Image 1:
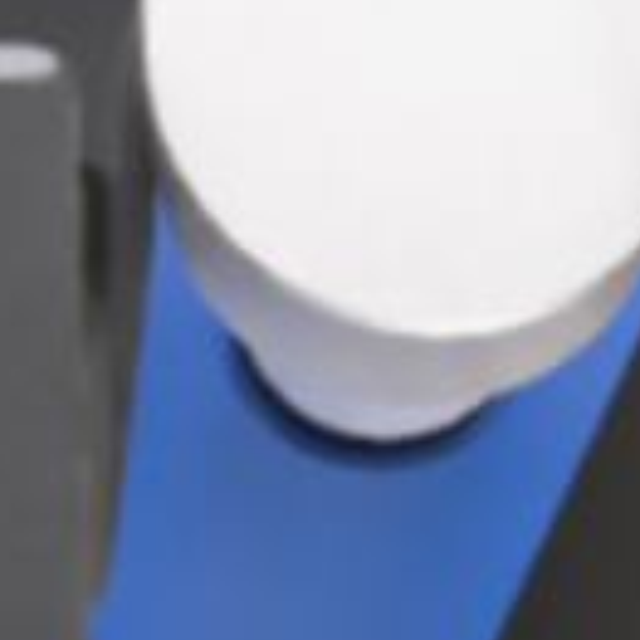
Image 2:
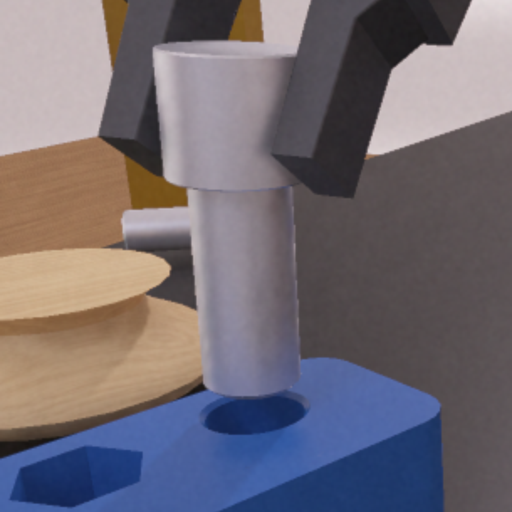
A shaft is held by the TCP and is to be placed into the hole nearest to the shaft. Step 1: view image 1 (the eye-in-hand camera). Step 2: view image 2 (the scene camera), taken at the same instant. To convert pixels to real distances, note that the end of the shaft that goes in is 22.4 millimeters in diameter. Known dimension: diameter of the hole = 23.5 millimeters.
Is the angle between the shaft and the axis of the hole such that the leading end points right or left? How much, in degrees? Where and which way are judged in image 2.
left, 2 degrees

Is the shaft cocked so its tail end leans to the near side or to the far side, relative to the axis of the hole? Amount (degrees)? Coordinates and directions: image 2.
near side, 1 degree

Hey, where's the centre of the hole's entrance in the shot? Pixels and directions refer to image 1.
(375, 304)

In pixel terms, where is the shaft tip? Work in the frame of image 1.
(383, 291)

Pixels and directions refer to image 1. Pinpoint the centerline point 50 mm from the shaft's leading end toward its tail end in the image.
(412, 147)

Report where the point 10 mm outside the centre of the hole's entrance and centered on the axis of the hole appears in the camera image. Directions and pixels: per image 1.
(385, 281)

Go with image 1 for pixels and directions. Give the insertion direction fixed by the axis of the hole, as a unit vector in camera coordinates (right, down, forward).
[-0.04, 0.33, 0.94]

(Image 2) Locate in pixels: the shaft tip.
(252, 382)

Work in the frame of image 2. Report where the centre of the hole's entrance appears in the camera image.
(255, 410)

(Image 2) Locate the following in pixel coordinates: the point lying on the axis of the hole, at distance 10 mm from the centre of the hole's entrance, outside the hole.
(251, 372)

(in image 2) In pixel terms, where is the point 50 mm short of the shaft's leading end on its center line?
(239, 174)

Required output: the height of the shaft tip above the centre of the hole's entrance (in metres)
0.0073 m

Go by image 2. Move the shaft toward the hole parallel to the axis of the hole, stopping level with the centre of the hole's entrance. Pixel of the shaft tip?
(255, 410)

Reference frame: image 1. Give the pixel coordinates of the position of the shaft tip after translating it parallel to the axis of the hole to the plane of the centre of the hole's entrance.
(375, 308)
